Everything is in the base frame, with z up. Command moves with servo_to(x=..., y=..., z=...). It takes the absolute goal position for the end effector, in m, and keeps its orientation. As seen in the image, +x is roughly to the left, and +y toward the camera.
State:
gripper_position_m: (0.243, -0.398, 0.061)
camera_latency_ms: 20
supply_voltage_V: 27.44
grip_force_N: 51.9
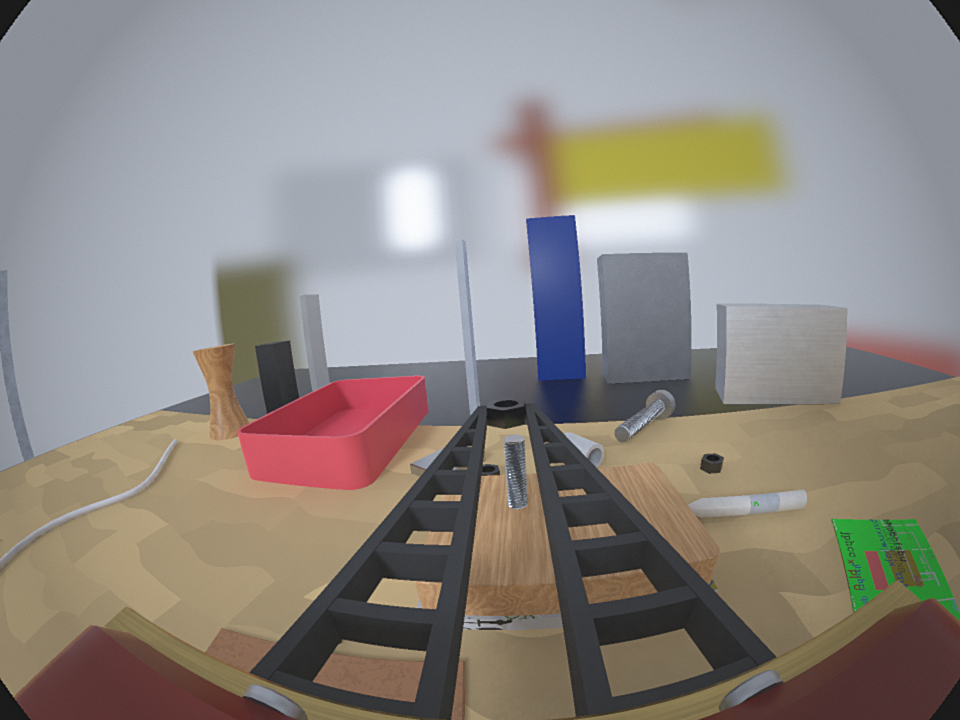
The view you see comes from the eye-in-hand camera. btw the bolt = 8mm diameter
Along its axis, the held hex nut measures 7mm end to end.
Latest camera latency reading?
20 ms
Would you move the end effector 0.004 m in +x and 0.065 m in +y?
servo_to(x=0.247, y=-0.333, z=0.061)
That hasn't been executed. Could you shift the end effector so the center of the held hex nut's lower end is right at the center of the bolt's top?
servo_to(x=0.240, y=-0.401, z=0.053)
